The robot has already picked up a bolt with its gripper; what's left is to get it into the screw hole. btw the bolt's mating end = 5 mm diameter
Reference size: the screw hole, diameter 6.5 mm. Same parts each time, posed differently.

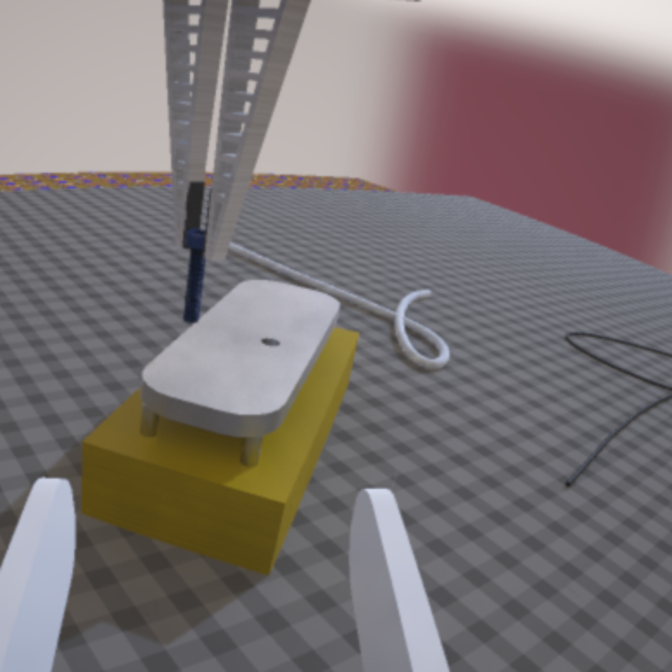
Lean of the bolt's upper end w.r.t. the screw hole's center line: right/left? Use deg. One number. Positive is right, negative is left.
0
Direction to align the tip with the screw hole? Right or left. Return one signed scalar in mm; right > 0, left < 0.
25
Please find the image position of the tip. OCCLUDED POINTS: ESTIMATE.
[190, 320]
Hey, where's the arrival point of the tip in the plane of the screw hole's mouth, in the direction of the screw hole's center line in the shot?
[187, 350]
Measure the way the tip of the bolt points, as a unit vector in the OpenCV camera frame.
[-0.11, 0.88, 0.46]

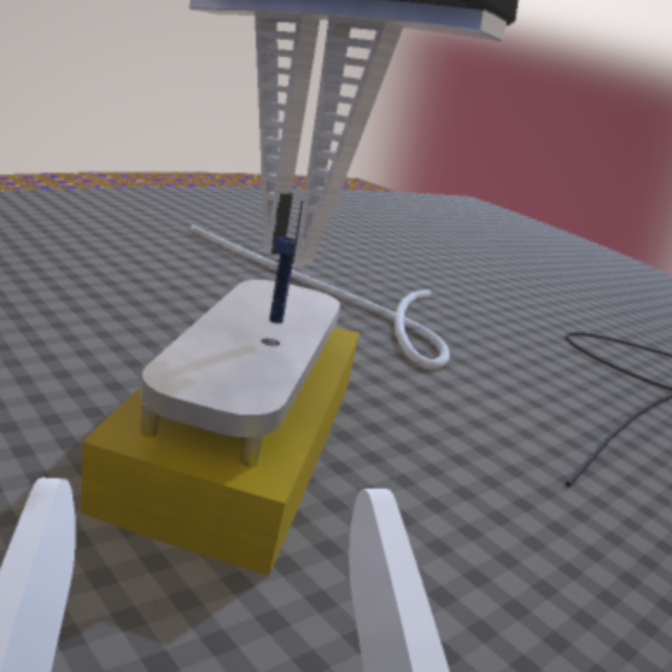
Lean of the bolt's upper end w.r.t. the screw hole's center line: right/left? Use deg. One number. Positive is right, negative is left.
0
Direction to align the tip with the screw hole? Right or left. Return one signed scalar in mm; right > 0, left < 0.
-1
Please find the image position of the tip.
[275, 321]
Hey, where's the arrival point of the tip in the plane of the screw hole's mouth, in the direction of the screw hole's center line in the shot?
[272, 341]
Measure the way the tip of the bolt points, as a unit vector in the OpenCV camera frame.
[-0.12, 0.90, 0.42]

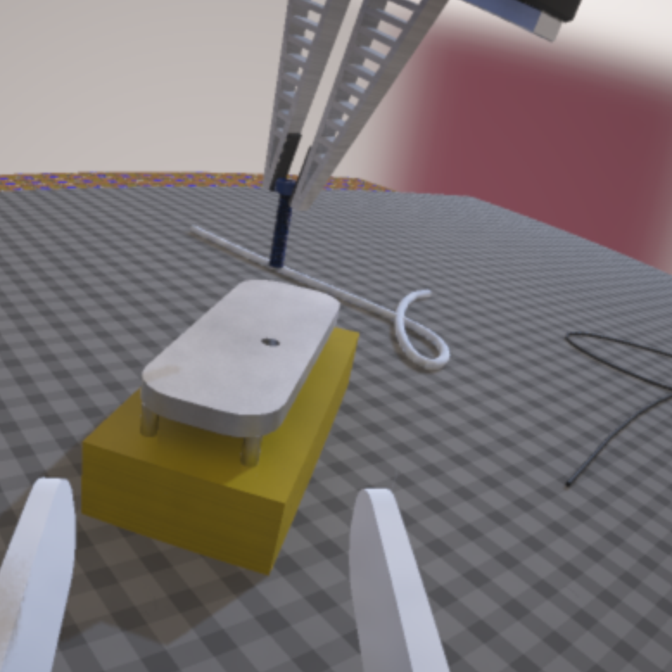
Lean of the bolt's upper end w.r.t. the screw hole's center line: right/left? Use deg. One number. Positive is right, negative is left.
0
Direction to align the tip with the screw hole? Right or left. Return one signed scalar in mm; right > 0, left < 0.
2
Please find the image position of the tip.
[275, 266]
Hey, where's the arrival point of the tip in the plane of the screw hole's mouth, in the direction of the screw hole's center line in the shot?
[263, 340]
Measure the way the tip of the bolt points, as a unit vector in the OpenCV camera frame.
[-0.12, 0.89, 0.43]

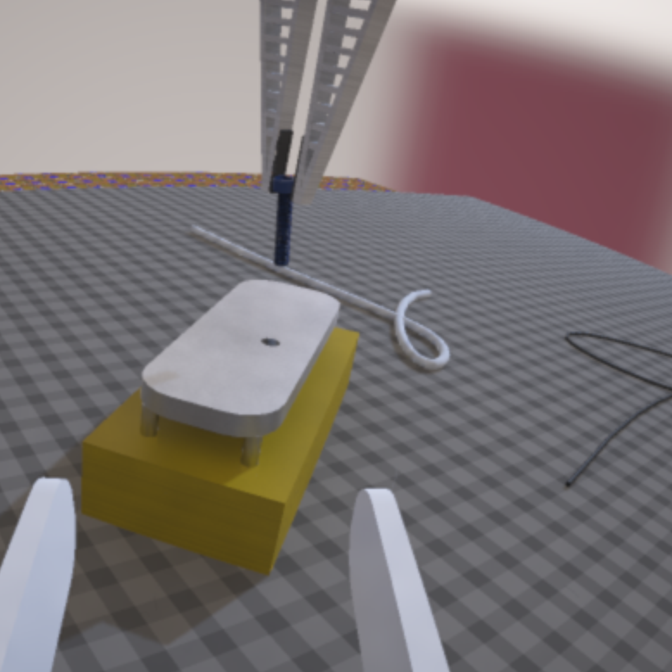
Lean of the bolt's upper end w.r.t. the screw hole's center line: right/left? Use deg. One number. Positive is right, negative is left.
-5
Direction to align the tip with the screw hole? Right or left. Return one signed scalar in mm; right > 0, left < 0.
1
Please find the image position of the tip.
[281, 264]
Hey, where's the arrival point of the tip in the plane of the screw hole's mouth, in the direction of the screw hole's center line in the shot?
[268, 343]
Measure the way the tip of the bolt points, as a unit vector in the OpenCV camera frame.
[-0.02, 0.87, 0.49]
